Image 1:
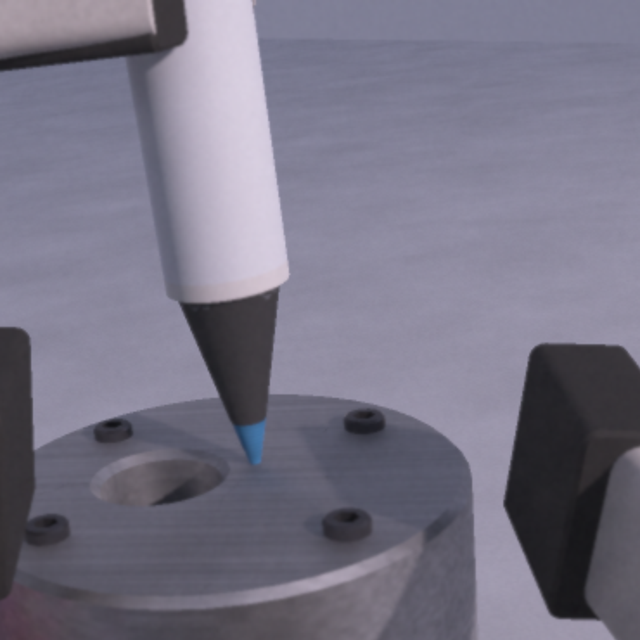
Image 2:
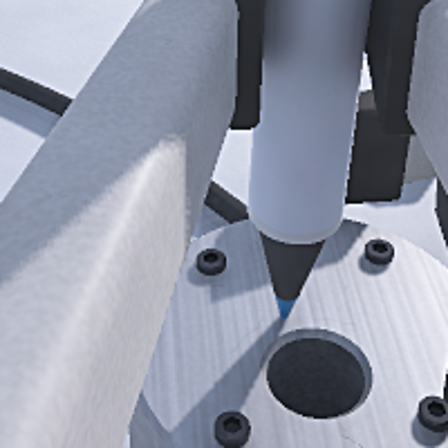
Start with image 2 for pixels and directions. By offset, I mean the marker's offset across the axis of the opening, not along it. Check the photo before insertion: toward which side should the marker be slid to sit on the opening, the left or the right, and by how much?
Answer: The right, 5.9 mm
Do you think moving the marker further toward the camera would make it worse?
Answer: No
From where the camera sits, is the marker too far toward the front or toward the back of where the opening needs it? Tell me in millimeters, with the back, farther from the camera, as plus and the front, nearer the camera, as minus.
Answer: +11.0 mm
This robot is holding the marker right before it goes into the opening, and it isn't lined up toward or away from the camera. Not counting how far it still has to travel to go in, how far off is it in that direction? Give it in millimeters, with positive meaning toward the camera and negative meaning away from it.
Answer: -11.0 mm
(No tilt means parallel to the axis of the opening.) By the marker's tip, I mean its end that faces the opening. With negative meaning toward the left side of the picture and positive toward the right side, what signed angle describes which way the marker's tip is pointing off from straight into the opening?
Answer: -1.5°
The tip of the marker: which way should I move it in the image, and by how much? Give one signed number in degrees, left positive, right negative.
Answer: -1.5°
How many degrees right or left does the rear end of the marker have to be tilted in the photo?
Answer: 1.5° left.
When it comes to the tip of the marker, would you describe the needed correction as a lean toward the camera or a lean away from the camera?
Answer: Toward
